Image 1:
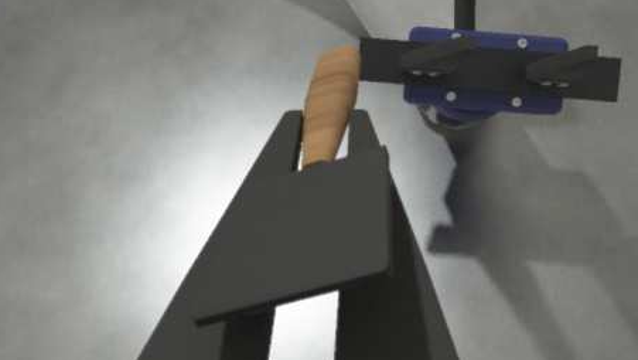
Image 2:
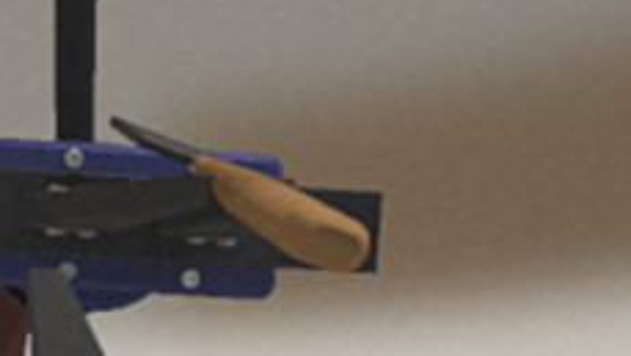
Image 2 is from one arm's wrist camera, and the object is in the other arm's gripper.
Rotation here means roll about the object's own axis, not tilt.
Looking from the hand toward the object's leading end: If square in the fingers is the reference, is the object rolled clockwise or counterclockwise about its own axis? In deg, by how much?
Counterclockwise, 17°
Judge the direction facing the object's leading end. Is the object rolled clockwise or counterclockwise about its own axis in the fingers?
Clockwise
